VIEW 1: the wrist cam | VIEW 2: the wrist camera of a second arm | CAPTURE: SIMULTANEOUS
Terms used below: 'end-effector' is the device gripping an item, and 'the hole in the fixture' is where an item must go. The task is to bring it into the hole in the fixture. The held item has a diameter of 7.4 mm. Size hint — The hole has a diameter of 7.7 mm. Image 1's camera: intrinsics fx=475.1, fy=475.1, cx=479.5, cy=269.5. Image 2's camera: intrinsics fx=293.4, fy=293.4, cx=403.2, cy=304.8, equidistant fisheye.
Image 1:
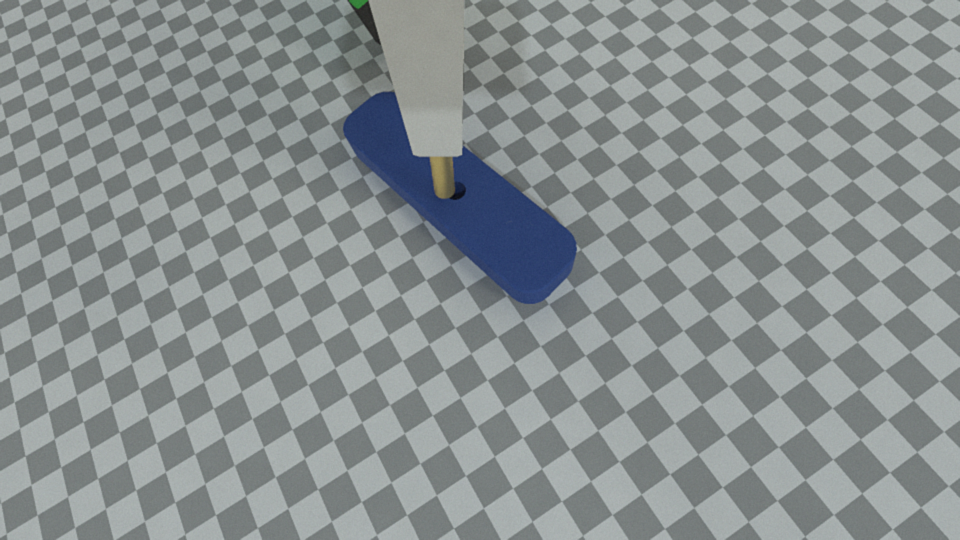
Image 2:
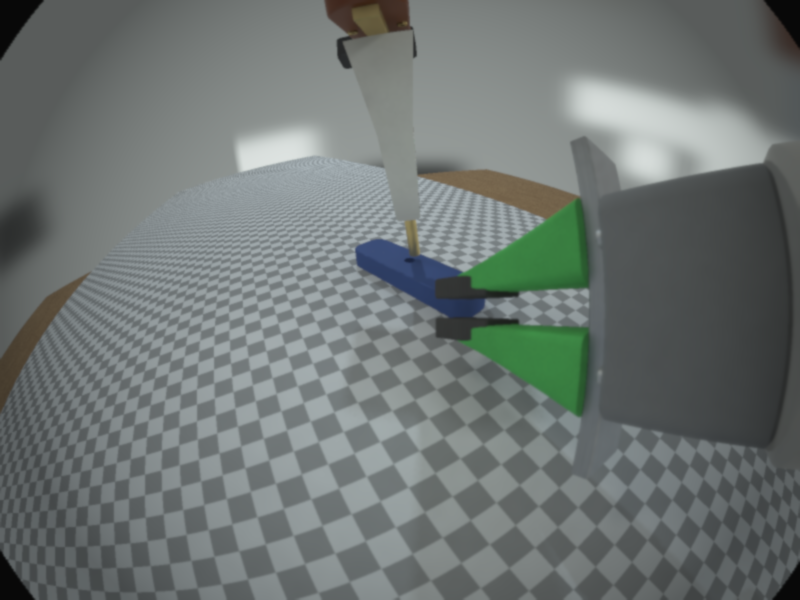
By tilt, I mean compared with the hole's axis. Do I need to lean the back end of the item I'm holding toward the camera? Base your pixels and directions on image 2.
No.

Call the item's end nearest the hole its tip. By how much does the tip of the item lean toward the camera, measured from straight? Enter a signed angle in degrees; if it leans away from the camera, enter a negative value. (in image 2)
-5°

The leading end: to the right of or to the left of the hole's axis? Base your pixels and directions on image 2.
right

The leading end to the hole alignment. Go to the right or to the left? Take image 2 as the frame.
left

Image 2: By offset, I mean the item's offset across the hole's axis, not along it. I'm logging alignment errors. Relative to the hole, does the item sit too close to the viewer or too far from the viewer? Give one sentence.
It sits too far from the viewer.

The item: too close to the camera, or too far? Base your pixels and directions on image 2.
Too far
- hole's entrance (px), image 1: (455, 190)
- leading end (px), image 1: (444, 190)
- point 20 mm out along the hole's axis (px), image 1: (446, 159)
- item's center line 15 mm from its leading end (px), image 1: (441, 163)
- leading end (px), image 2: (414, 253)
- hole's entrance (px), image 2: (409, 260)
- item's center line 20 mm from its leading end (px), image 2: (411, 227)
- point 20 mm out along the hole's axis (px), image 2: (408, 232)
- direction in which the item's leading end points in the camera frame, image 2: [0.14, 0.75, 0.64]
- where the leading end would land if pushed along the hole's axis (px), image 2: (414, 258)
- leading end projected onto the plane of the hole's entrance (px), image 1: (446, 195)
